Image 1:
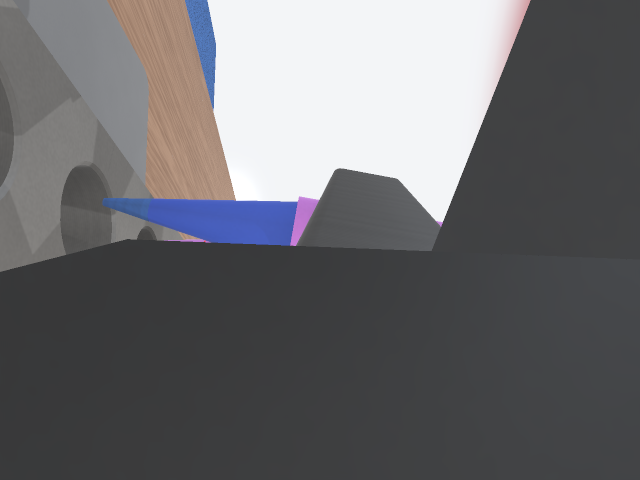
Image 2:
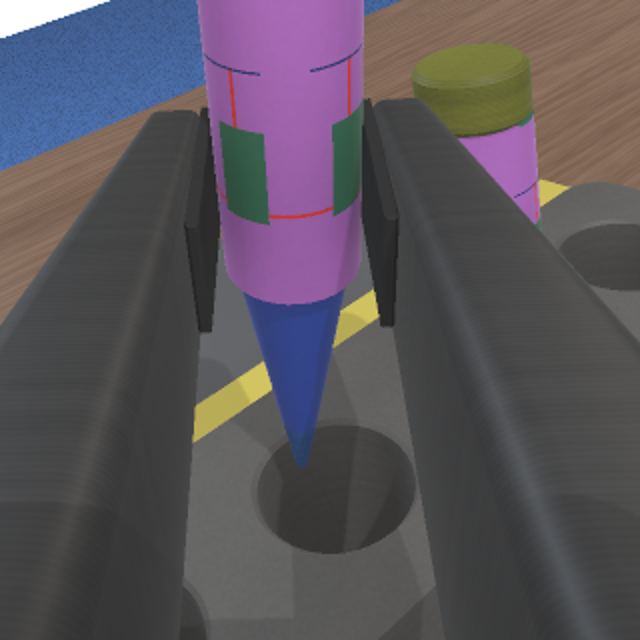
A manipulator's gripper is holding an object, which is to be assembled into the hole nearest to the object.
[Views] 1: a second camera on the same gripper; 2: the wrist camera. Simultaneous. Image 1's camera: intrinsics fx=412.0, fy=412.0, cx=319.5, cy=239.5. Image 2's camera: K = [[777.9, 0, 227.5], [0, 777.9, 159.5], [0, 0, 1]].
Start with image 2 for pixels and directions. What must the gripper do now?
Tilt the object's tail end 7° to the left and 9° further from the camera, pivoting on its leading end. Shift the object 4.3 mm to the right. Then slide it straight in.
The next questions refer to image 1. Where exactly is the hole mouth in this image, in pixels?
(92, 222)
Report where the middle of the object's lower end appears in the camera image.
(104, 201)
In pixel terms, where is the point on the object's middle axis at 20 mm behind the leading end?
(195, 217)
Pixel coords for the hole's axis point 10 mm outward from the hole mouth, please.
(138, 221)
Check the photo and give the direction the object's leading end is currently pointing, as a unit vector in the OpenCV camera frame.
[-0.98, -0.17, -0.06]
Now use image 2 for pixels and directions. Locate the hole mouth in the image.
(333, 480)
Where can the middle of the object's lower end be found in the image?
(301, 462)
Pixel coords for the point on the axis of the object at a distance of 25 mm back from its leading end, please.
(296, 350)
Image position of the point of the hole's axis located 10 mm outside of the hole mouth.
(323, 432)
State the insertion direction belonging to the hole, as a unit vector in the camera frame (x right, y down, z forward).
[0.22, 0.89, 0.40]
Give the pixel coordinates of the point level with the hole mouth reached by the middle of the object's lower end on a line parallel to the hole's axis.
(305, 478)
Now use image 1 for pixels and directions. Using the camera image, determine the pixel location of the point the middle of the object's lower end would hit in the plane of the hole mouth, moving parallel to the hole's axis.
(88, 202)
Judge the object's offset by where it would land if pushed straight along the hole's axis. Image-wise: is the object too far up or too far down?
Too far up
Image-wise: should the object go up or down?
Down
